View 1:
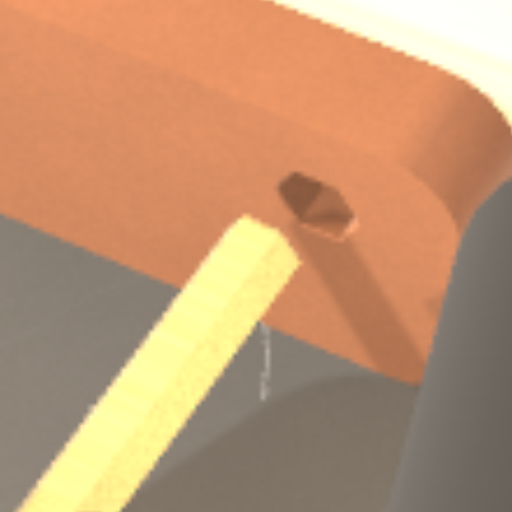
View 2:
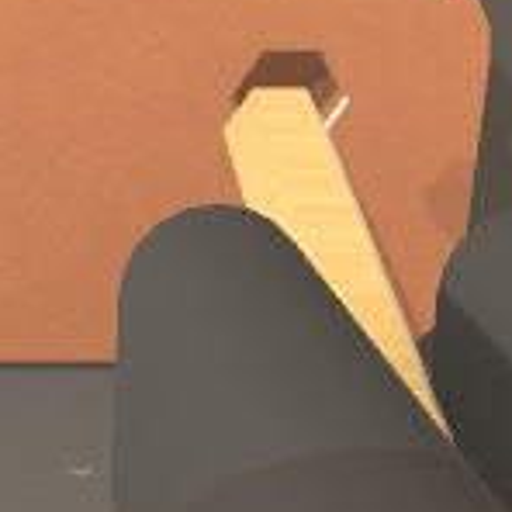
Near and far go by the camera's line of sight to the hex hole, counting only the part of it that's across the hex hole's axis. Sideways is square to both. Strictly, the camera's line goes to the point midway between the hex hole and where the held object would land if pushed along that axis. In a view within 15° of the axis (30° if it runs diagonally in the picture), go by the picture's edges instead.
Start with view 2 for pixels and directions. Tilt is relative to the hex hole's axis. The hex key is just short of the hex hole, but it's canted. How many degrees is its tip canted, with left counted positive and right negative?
-3.1°

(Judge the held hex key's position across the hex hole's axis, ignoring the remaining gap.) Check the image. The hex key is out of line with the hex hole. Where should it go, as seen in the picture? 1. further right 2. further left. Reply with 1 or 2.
1

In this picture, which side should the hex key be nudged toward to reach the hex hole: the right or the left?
It should be nudged toward the right.
